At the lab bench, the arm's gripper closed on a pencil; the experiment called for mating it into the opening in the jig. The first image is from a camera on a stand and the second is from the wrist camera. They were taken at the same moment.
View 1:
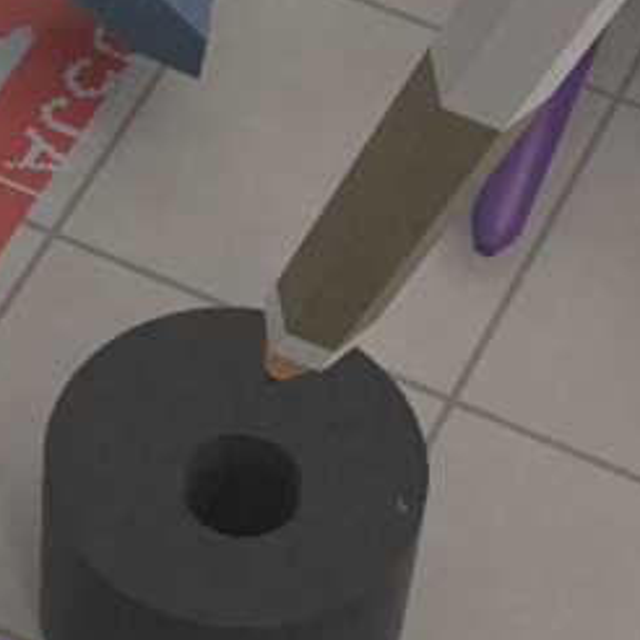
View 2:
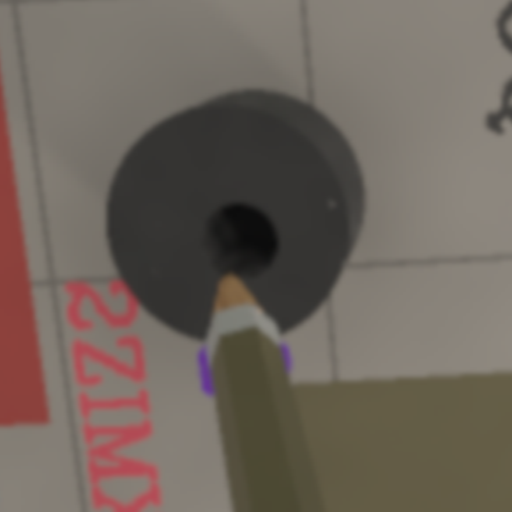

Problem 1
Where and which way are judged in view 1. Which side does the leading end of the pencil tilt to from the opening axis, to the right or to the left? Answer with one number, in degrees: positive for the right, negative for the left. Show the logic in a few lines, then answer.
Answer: Leading end at (271, 378)
50 mm back along its center line: (397, 200)
If it were straight, that would be at (314, 3)
The difference has a component of 102.4 px to the right
At about 13.37 px/mm, that's 102.4 / 13.37 = 7.7 mm
Its tail end leans asin(7.7 / 50) = 9° that way, so its leading end points to the left
Final answer: -9

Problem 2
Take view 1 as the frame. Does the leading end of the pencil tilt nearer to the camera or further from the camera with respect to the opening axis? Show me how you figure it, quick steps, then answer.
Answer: Leading end at (271, 378)
50 mm back along its center line: (397, 200)
If it were straight, that would be at (314, 3)
The difference has a component of 159.9 px nearer to the camera
At about 10.11 px/mm, that's 159.9 / 10.11 = 15.8 mm
Its tail end leans asin(15.8 / 50) = 18° that way, so its leading end points further from the camera
Final answer: further

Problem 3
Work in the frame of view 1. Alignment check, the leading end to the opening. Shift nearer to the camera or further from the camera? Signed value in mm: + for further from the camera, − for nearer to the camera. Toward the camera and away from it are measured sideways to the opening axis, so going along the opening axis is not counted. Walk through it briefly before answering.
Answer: View 1: leading end at (271, 378), opening at (241, 485)
View 2: leading end at (227, 270), opening at (239, 241)
Let g be the gap along the axis, d the offset away from view 1's camera, and s the offset to the right in view 1
s ≈ 1.6 mm
In view 1 it looks 9.7 mm out along the axis: 0.55 g + 0.83 d = 9.7
In view 2 it looks 1.3 mm across the axis (right is positive): -0.92 d + 0.39 s = 1.3
Solving: g = 18.7 mm, d = -0.7 mm
Final answer: +0.7

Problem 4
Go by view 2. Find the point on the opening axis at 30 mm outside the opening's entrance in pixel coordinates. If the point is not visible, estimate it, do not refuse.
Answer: (195, 289)

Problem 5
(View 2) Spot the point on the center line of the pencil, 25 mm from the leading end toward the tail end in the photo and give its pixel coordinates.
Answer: (247, 363)

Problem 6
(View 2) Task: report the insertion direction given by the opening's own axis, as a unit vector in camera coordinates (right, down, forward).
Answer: [0.00, -0.23, 0.97]

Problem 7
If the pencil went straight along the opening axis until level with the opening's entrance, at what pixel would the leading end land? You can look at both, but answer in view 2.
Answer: (252, 242)

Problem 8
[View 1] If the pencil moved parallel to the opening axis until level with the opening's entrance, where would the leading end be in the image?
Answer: (257, 494)

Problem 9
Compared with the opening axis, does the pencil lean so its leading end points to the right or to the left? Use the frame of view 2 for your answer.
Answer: left

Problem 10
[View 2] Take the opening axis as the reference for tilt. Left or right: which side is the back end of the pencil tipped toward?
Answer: Right
